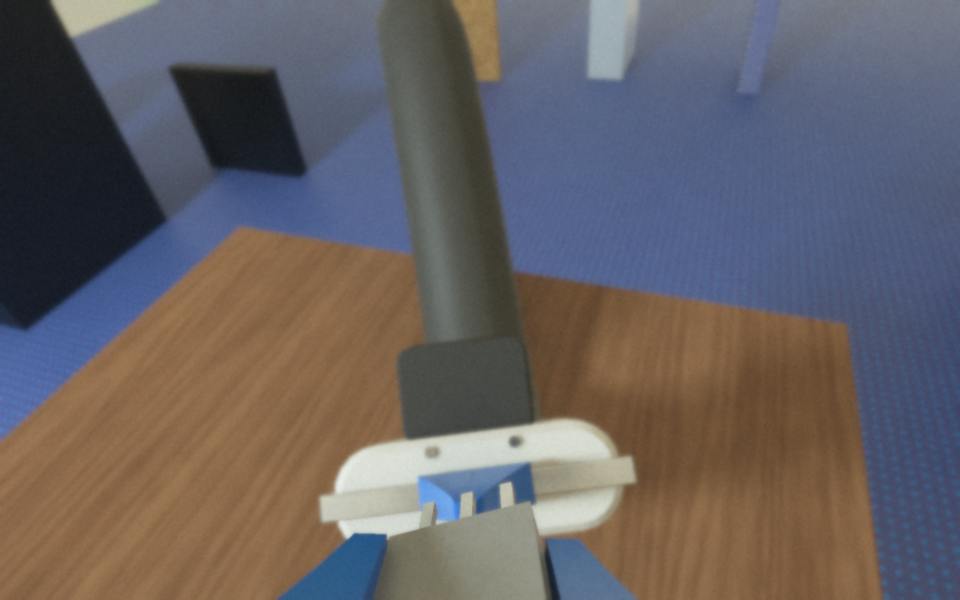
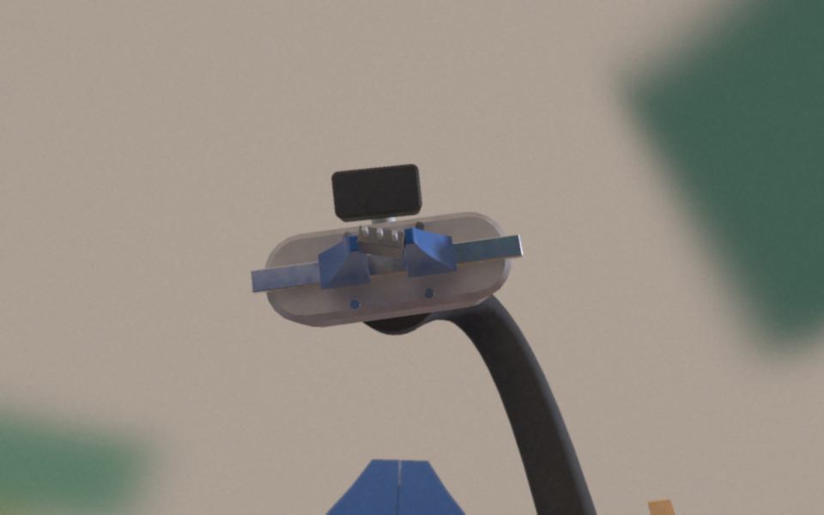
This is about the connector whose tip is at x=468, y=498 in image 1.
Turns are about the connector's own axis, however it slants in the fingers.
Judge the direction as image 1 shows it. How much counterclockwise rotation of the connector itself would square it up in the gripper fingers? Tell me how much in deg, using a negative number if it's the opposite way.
-17

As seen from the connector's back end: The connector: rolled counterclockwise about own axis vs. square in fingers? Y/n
Yes
